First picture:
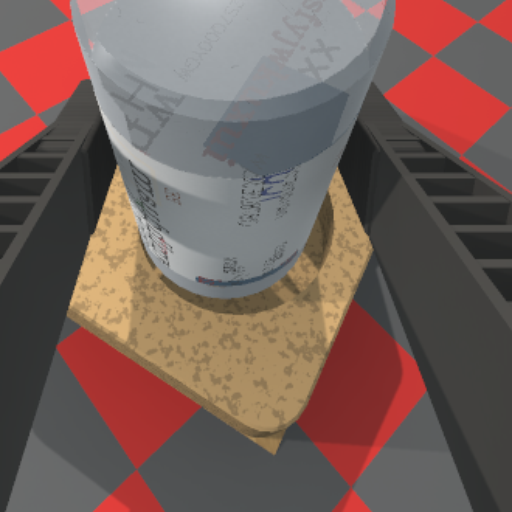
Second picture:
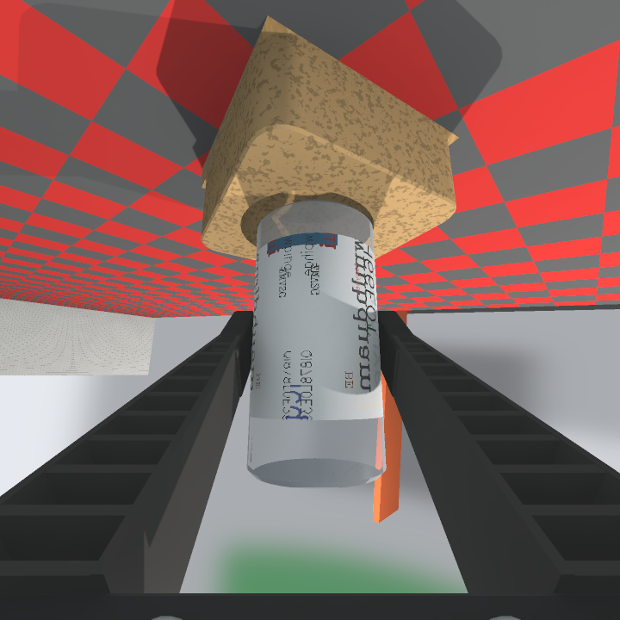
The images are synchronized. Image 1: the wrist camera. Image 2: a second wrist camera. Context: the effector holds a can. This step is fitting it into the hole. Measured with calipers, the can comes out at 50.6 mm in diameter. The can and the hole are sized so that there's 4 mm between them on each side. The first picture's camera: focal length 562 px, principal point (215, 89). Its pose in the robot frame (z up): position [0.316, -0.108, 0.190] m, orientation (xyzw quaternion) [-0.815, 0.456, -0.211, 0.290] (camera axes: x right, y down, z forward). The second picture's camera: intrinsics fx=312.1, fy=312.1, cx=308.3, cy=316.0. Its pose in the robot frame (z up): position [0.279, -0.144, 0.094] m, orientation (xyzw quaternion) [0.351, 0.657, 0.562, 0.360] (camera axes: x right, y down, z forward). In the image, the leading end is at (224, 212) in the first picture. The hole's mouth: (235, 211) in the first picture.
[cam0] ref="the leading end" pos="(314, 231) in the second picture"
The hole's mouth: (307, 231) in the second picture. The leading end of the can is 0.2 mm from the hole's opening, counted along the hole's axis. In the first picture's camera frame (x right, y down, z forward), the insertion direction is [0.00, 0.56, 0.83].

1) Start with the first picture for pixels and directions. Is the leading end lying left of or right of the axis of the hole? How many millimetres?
left, 3 mm
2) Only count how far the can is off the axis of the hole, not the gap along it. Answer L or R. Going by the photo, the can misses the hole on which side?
L
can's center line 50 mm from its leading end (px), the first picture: (227, 129)
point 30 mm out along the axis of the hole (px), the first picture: (239, 167)
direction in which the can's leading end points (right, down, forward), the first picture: [0.00, 0.56, 0.83]
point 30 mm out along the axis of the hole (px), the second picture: (307, 295)
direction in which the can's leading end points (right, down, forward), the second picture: [0.00, -0.97, 0.25]
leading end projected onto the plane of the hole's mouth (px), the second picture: (314, 231)
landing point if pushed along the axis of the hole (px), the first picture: (224, 212)
